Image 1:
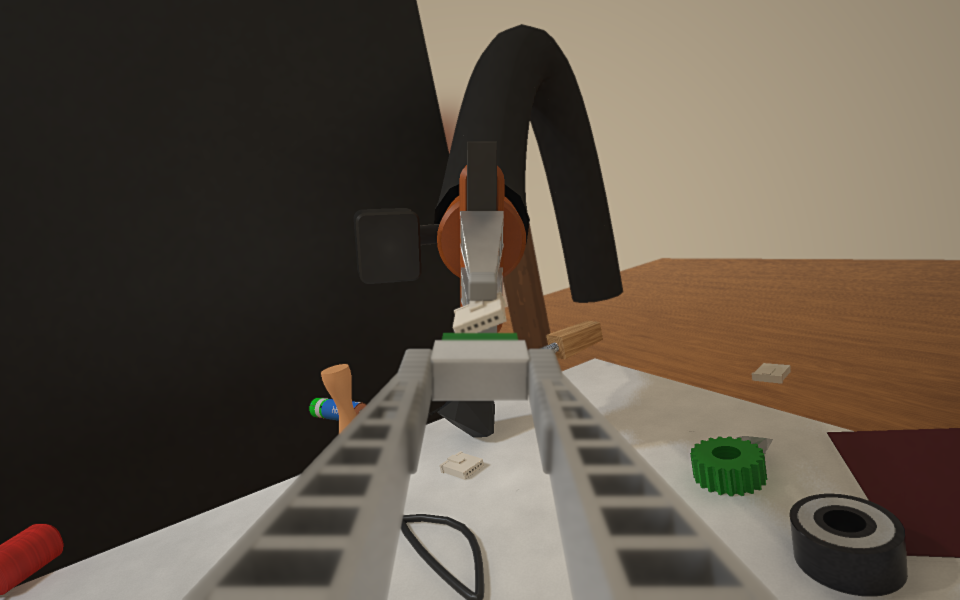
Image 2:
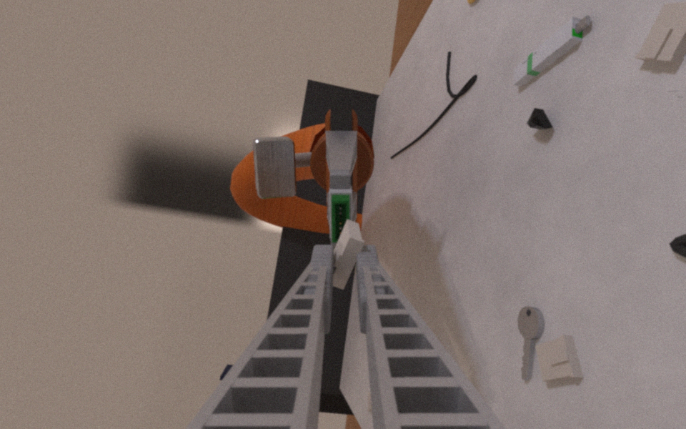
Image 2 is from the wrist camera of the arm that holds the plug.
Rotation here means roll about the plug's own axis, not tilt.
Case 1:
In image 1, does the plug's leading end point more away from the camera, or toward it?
toward

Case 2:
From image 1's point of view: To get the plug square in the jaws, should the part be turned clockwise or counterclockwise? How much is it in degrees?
clockwise, 22 degrees

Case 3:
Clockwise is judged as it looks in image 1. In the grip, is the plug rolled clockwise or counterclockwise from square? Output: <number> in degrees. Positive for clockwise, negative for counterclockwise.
-22

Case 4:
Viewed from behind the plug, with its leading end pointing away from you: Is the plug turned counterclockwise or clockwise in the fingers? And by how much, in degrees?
clockwise, 22 degrees

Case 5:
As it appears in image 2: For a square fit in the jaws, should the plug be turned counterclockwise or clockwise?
counterclockwise
